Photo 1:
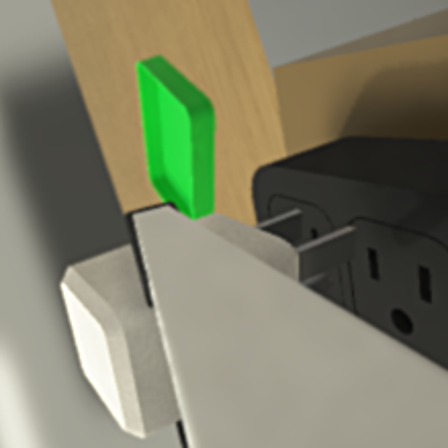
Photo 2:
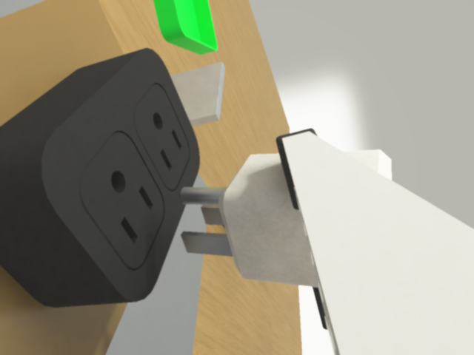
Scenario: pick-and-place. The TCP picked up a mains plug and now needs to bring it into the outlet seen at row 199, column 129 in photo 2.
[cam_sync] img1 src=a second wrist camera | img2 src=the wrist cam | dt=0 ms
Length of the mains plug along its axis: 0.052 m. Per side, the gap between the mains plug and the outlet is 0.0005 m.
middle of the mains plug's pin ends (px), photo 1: [325, 255]
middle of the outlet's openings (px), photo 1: [399, 296]
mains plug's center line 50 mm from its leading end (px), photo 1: [103, 348]
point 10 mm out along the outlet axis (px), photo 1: [354, 313]
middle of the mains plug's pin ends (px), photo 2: [189, 213]
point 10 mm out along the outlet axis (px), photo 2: [163, 193]
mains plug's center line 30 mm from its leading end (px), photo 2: [293, 216]
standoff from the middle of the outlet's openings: 11.1 mm
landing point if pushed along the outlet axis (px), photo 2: [154, 218]
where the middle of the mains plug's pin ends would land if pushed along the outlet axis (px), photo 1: [375, 237]
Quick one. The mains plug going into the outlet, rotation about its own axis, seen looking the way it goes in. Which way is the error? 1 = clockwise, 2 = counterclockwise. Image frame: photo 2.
1
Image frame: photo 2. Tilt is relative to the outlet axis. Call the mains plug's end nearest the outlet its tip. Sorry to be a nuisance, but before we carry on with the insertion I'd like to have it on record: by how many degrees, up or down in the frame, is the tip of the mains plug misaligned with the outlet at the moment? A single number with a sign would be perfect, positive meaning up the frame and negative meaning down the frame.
+9°
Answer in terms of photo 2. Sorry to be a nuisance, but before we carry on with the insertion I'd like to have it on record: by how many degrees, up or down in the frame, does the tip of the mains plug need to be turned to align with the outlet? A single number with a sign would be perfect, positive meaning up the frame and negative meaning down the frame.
-9°
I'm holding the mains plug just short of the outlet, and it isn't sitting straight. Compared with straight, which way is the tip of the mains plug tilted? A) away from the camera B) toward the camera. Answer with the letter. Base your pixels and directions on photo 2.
A
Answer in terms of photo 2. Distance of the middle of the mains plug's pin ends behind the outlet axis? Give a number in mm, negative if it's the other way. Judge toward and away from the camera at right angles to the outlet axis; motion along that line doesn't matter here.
+11.1
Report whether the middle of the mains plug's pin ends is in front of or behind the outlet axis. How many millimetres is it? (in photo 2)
behind, 11.1 mm
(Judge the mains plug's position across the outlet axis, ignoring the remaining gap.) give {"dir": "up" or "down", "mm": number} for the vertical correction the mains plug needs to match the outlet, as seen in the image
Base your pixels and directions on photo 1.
{"dir": "down", "mm": 12.6}
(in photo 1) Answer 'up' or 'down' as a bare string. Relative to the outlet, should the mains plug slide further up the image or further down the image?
down
